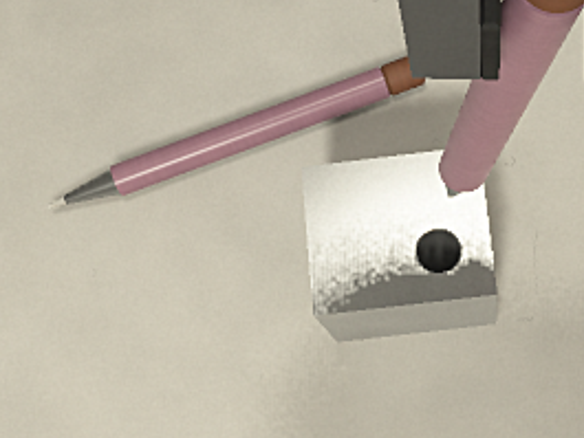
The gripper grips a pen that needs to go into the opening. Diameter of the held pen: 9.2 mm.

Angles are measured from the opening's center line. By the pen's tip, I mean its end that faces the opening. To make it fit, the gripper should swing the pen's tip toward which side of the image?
Right
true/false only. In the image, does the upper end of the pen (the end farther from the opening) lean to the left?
false
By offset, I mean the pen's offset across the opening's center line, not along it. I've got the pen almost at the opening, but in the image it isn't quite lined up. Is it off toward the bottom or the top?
top
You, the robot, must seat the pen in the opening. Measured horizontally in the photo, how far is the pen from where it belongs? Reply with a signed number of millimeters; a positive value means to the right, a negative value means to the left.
+4.0 mm
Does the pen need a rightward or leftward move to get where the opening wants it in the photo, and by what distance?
Leftward, 4.0 mm
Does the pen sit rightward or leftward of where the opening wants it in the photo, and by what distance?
Rightward, 4.0 mm
